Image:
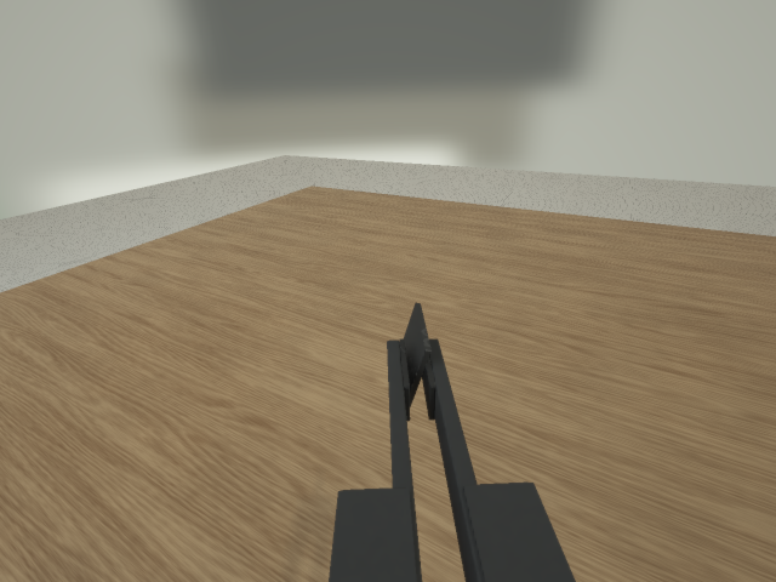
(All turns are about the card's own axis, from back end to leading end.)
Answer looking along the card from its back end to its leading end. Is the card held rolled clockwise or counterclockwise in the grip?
Clockwise
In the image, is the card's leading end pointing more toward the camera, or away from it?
Away
